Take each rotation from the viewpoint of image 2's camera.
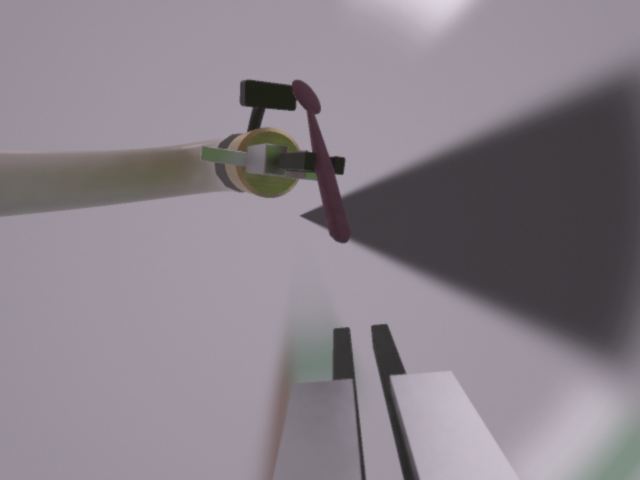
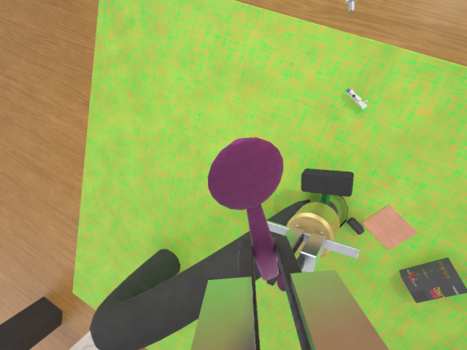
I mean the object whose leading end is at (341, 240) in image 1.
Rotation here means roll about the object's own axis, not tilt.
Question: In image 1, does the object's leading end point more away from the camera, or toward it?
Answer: Toward

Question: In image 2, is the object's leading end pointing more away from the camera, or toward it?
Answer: Away

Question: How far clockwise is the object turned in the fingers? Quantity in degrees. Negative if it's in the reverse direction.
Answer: -16
